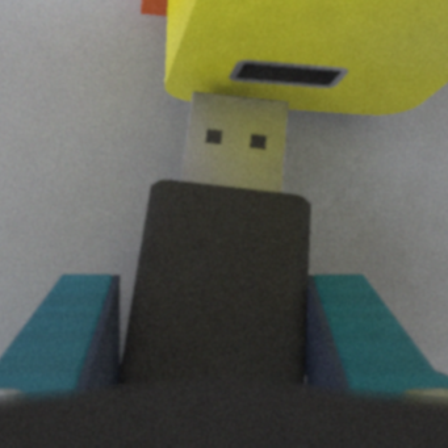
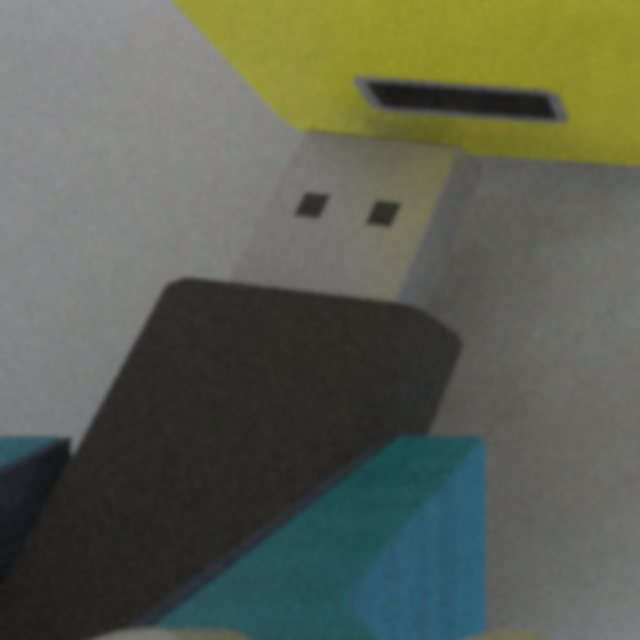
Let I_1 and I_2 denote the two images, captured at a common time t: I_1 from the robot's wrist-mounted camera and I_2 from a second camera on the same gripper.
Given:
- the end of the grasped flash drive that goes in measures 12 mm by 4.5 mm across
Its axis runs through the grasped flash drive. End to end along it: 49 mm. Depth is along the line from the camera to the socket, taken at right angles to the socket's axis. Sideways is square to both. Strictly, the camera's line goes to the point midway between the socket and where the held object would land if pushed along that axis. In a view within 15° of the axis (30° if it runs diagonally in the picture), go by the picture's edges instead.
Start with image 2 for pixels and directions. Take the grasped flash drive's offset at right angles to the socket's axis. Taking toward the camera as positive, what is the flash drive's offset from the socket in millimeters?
-5.9 mm
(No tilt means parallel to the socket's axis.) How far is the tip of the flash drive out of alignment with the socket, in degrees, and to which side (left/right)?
7.2 degrees, right
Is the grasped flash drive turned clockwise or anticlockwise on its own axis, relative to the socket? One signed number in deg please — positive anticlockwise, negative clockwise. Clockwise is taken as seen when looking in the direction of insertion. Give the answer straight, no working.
11.4
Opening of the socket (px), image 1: [288, 74]
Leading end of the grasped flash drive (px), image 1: [239, 102]
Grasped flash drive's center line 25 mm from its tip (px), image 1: [217, 319]
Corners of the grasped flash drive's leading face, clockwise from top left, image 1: [192, 90], [289, 100], [285, 115], [193, 105]
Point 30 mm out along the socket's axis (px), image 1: [304, 347]
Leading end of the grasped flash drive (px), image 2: [396, 148]
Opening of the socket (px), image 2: [464, 100]
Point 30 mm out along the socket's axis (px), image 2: [335, 559]
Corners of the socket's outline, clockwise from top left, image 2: [363, 80], [547, 94], [558, 119], [383, 106]
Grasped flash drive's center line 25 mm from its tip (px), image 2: [227, 512]
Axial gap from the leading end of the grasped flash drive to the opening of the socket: 2.4 mm
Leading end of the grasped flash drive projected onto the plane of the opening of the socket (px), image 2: [405, 118]
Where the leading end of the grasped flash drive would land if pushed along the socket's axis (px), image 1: [239, 84]
